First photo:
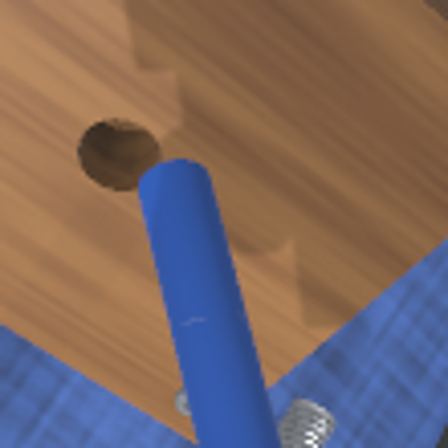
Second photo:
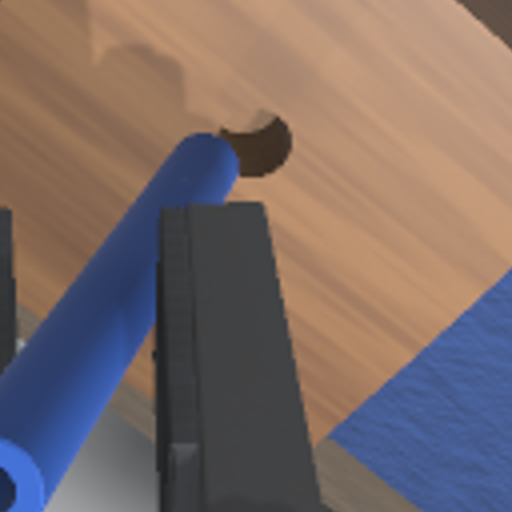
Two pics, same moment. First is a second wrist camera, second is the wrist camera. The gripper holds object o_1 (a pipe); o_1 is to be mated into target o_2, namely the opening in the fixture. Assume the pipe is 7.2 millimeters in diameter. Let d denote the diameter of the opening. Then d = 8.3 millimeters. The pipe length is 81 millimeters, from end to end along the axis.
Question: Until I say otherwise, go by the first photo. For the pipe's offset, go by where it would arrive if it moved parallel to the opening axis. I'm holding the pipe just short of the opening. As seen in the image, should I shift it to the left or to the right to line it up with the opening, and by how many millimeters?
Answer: To the left, 5.6 mm
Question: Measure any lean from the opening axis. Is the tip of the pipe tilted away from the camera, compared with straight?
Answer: No
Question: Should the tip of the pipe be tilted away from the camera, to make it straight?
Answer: Yes
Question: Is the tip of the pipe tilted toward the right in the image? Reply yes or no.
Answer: no
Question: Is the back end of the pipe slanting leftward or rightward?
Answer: It slants rightward.
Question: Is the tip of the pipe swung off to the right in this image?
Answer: No.
